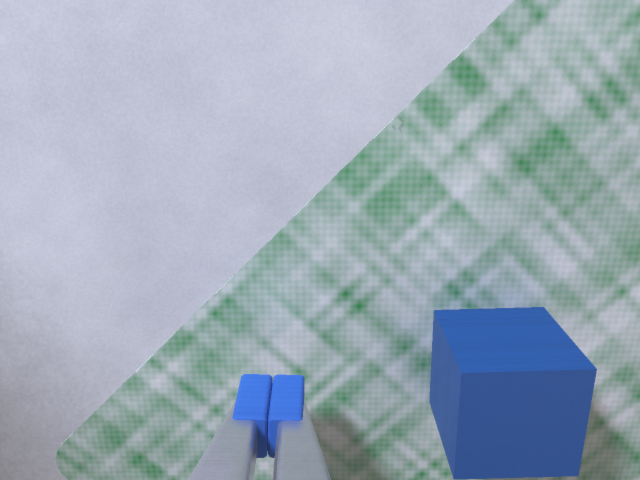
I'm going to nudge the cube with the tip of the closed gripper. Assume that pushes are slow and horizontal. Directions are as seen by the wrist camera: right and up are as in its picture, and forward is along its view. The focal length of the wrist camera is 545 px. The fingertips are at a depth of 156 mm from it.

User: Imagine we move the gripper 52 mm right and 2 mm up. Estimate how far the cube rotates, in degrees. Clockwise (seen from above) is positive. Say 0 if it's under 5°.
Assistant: 0
